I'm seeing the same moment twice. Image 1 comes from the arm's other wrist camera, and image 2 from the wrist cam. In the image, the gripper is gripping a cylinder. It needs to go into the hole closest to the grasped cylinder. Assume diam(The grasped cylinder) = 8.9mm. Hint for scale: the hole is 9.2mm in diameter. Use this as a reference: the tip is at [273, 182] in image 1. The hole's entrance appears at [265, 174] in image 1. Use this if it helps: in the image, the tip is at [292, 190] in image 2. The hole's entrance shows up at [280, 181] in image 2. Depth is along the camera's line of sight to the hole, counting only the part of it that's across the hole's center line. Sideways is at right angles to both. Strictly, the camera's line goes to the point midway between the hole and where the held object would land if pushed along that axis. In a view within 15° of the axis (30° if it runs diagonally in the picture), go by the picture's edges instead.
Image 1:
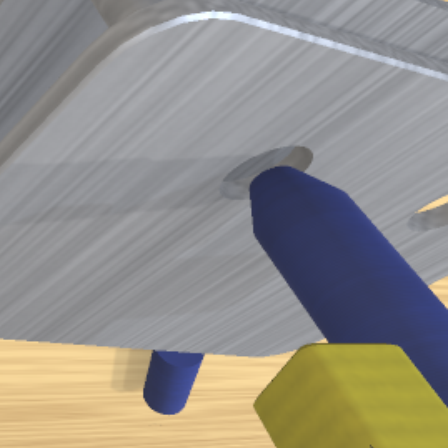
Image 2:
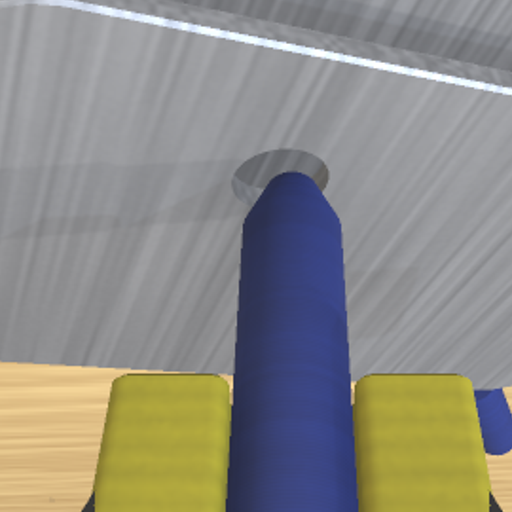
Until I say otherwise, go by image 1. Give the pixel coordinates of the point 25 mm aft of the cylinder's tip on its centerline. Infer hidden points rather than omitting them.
[434, 389]

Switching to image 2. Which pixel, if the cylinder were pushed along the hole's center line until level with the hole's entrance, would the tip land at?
[291, 185]

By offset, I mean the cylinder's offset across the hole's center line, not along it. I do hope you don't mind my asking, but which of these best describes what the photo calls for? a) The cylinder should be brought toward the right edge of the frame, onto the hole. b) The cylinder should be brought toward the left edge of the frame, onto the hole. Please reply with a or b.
b

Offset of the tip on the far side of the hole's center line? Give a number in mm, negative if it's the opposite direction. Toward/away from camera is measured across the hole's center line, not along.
0.9

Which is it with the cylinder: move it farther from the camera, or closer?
Move it closer to the camera, 0.9 mm.

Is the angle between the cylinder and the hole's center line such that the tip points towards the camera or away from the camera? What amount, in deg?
Away, 10°

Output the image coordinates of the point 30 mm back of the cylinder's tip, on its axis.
[292, 491]

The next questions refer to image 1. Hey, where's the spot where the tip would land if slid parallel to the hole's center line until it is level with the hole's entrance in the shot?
[270, 177]

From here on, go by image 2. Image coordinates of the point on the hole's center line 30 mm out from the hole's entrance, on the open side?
[324, 505]
